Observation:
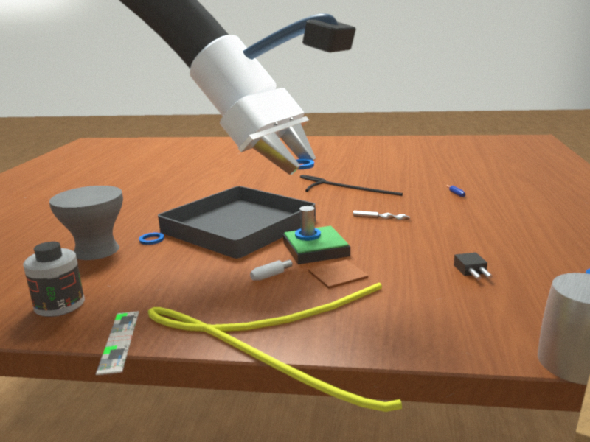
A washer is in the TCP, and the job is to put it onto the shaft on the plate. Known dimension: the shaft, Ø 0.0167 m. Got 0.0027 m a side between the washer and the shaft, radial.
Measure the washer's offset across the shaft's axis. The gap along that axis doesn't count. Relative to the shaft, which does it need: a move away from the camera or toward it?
away
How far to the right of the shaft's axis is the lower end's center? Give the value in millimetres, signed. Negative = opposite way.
-6
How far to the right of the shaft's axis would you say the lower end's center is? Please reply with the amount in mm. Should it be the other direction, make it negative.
-6
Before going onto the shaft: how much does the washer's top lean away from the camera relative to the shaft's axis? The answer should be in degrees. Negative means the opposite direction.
+1
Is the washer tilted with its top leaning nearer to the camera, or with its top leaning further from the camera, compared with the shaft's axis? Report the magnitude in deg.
further, 1°
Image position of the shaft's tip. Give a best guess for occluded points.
(307, 208)
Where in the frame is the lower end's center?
(300, 166)
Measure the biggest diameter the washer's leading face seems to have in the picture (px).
28 px
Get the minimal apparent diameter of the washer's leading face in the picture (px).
7 px
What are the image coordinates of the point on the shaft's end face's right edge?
(314, 208)
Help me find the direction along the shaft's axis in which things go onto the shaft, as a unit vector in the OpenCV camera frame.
[0.04, 0.93, 0.35]
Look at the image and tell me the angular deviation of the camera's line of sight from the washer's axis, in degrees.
76°
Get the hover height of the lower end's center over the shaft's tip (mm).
58 mm
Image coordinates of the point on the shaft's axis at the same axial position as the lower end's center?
(305, 160)
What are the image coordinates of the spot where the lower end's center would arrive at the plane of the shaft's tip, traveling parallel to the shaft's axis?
(302, 215)
